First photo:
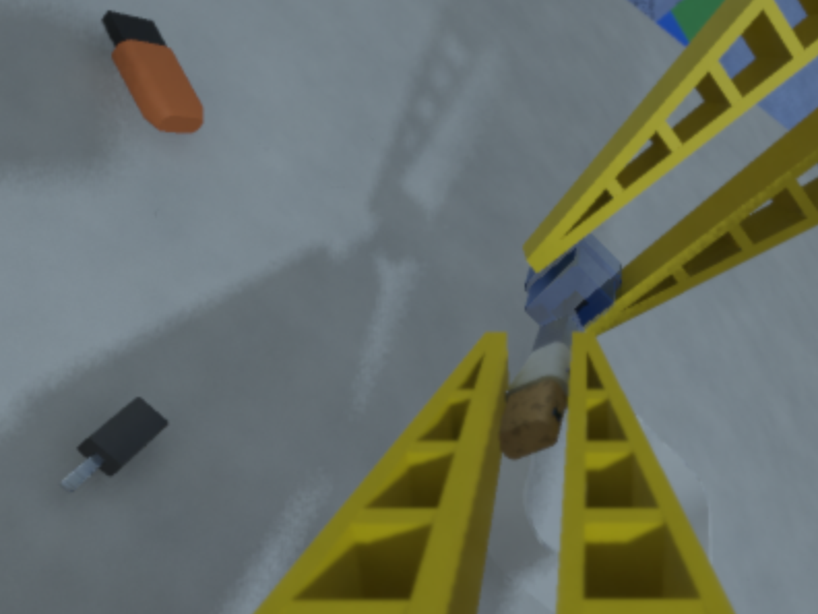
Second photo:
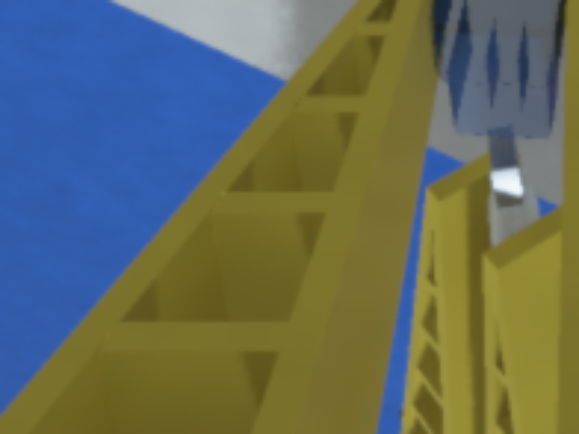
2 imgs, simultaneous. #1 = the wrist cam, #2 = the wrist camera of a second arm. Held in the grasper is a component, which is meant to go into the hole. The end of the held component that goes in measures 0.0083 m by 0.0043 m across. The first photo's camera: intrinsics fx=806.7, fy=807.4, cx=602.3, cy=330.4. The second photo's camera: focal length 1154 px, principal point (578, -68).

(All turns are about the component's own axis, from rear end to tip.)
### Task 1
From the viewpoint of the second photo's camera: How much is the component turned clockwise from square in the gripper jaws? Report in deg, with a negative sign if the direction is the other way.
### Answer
31
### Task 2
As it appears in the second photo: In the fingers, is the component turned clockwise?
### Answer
Yes
